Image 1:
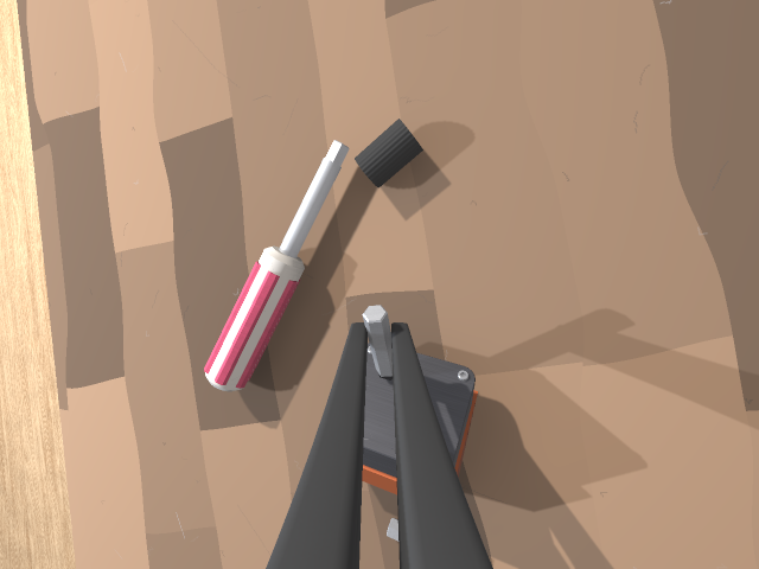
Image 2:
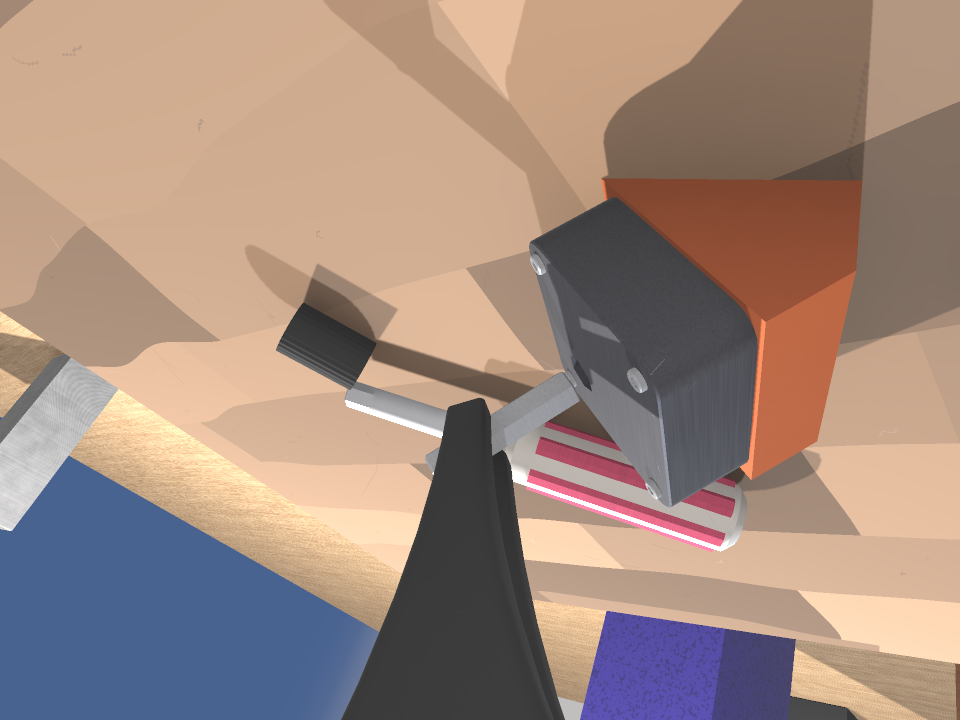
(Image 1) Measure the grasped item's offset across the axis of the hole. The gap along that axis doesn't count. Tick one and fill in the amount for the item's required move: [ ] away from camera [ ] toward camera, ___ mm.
Away from camera, 1.4 mm
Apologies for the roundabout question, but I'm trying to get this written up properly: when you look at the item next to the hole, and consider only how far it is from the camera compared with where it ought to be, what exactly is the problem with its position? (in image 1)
It's too close to the camera
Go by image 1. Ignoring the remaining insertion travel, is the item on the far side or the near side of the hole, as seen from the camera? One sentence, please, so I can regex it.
It is on the near side.
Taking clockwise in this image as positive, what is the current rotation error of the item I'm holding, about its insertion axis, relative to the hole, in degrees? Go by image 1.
-22°
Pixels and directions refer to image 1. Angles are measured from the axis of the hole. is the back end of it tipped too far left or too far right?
left
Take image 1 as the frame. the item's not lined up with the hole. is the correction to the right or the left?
to the right
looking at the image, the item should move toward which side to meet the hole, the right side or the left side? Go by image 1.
the right side
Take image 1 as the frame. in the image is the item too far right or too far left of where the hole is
too far left
